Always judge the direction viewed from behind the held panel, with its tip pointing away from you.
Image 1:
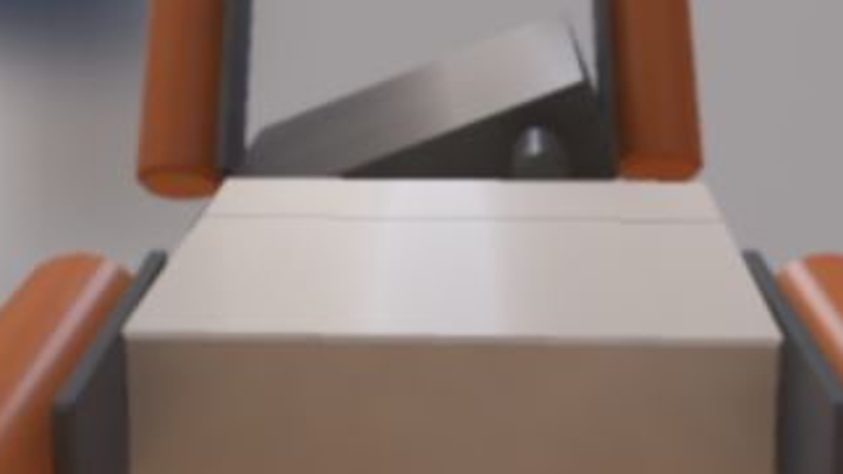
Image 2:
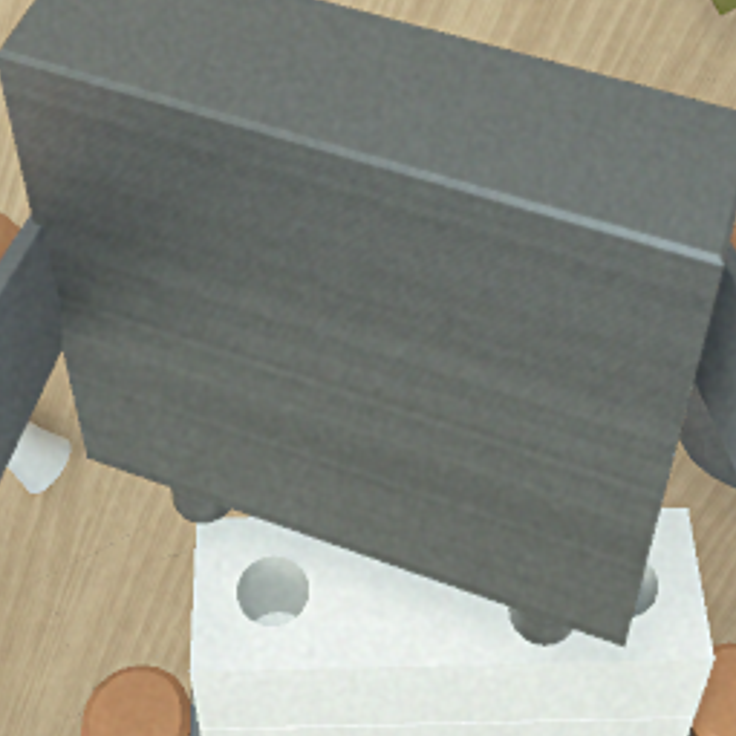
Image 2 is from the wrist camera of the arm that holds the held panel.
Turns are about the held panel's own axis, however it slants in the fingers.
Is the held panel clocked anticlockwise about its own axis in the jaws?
no
